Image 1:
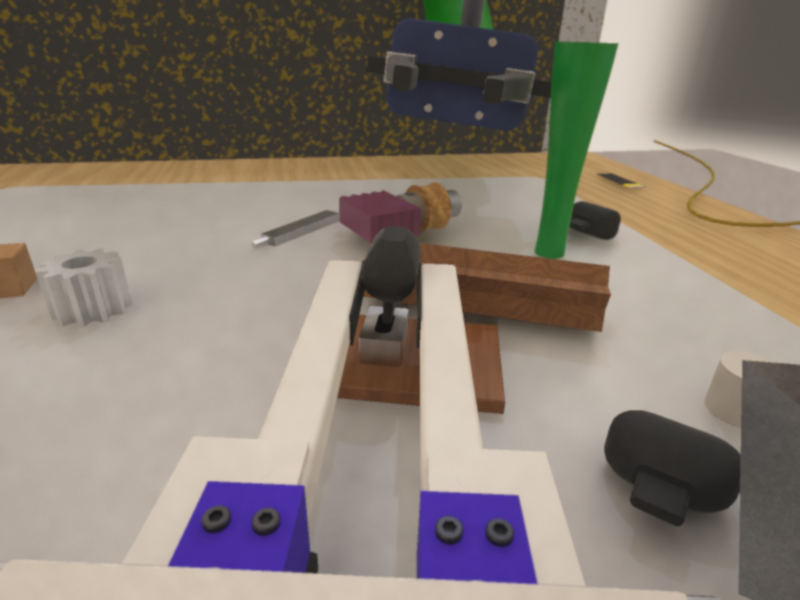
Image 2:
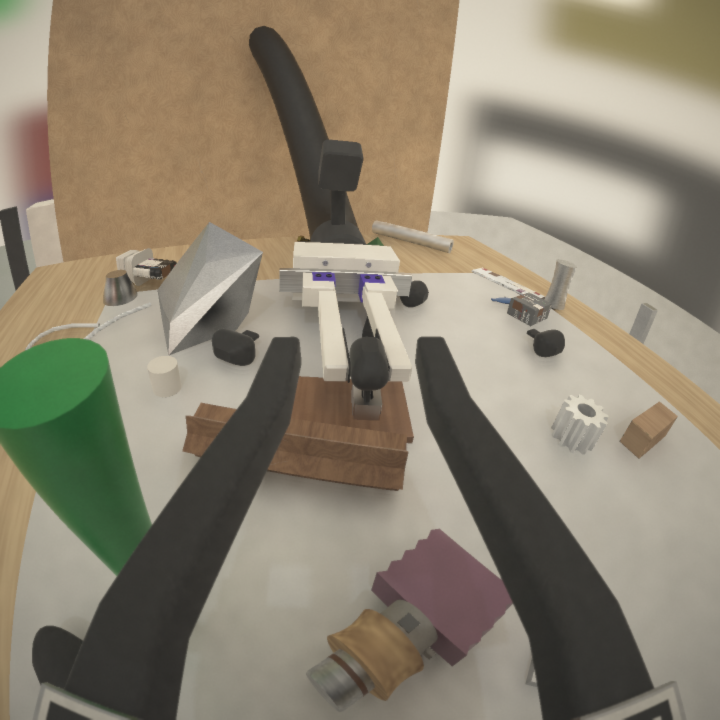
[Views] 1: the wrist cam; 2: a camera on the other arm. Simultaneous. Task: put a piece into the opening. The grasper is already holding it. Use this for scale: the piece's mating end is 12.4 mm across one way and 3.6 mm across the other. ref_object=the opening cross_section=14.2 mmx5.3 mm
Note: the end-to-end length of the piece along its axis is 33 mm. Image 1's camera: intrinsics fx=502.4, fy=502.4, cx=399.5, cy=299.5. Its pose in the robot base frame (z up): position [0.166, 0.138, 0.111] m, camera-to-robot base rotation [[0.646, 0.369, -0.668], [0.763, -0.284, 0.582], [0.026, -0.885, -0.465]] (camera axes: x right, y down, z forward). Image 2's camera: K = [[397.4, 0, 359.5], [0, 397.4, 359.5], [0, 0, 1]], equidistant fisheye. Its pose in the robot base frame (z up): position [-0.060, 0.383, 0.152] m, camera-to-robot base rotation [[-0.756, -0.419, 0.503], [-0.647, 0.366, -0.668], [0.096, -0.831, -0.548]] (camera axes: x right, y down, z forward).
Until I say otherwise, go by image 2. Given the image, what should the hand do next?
Swing the piece's top 3° right, pivoting on its lower end. Shift the piece 4.7 mm away from the camera. Then slide it straight in.
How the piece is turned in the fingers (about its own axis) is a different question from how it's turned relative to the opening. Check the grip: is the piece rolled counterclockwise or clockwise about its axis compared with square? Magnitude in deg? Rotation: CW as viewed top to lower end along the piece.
Clockwise, 4°
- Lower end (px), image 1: x=388, y=315
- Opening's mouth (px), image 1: x=384, y=322
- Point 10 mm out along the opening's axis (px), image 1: x=385, y=298
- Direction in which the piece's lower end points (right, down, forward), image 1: [-0.08, 0.88, 0.47]
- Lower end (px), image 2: x=366, y=395
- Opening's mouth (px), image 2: x=367, y=391
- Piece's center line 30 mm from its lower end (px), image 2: x=369, y=349
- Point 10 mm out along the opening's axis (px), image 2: x=369, y=376
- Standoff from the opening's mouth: 0.5 mm
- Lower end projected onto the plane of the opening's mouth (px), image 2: x=366, y=396
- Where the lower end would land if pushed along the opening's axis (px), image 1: x=388, y=316
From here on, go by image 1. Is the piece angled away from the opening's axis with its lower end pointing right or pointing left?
Left
